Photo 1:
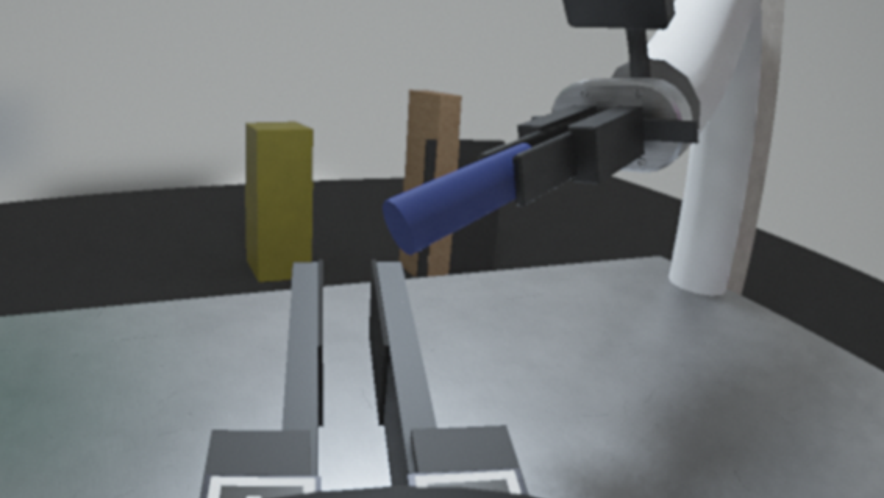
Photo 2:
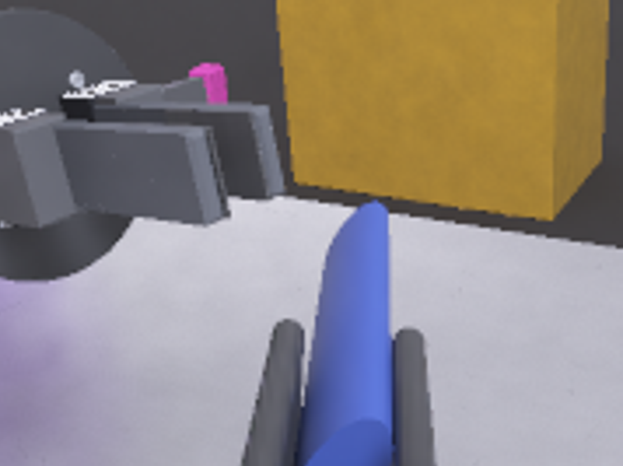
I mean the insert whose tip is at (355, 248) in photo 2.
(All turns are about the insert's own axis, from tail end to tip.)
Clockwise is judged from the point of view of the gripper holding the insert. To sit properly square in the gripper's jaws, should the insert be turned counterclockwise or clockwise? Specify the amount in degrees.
25° counterclockwise
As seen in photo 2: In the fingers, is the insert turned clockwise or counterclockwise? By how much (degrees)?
25° clockwise
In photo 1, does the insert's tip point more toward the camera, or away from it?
Toward
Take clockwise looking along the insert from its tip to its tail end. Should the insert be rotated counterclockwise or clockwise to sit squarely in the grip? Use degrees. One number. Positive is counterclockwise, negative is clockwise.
-25
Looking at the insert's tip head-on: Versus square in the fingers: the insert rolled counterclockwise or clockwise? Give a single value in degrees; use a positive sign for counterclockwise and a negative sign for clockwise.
25
